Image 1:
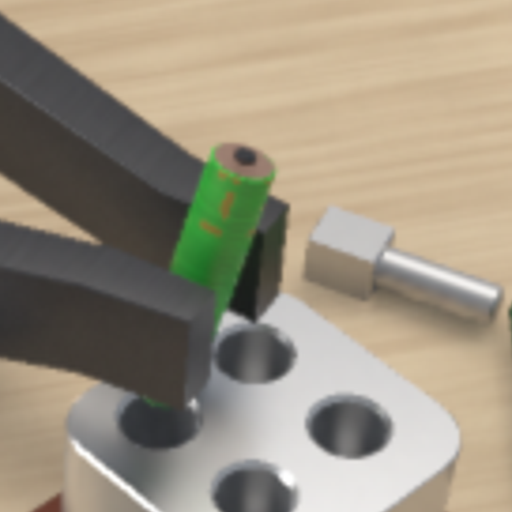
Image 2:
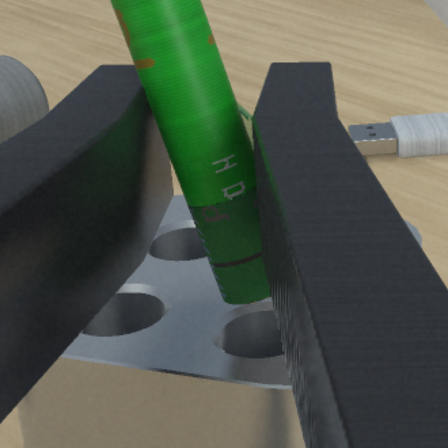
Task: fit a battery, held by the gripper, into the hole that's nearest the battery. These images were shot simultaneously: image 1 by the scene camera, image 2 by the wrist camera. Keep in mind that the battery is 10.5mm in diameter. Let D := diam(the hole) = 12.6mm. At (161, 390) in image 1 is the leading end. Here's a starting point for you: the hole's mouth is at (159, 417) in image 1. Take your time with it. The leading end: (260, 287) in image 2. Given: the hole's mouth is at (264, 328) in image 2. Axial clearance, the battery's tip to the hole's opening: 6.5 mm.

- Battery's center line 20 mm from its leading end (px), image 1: (197, 289)
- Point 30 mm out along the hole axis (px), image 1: (171, 285)
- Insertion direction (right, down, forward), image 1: [0.00, 0.58, 0.82]
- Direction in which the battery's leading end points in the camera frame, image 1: [-0.23, 0.70, 0.68]
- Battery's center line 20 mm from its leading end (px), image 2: (211, 151)
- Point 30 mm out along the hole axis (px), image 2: (248, 124)
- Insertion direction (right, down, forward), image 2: [0.01, 0.93, 0.37]
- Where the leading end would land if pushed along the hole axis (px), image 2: (263, 328)
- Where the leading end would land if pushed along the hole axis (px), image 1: (158, 417)
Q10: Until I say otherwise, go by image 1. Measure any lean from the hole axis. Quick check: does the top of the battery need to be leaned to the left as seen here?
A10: Yes.
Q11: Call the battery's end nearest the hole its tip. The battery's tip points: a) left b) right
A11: a
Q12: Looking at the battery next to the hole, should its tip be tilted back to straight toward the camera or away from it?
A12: Its tip should be tilted back away from the camera.
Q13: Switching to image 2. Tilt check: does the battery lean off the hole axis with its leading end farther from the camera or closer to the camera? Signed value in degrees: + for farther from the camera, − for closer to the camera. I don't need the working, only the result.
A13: -8
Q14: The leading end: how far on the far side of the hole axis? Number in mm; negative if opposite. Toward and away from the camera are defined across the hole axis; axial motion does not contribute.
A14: 0.0
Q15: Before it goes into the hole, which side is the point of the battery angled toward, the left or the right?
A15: It's angled toward the right.
